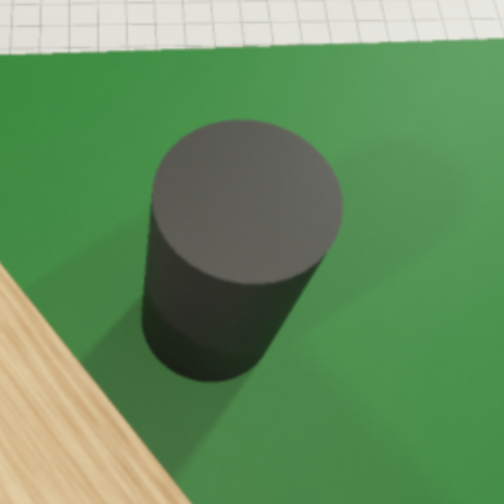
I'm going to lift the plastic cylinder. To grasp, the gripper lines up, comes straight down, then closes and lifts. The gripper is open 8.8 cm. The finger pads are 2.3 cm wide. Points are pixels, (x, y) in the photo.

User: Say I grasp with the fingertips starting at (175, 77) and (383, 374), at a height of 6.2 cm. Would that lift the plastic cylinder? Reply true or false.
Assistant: true
